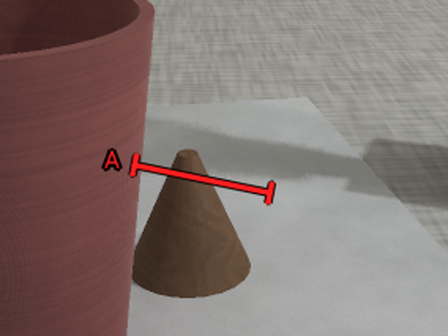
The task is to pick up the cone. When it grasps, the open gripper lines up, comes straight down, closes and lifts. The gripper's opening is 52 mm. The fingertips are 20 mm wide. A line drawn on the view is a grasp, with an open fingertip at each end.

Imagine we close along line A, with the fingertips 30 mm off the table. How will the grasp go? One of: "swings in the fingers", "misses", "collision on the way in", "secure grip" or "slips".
secure grip
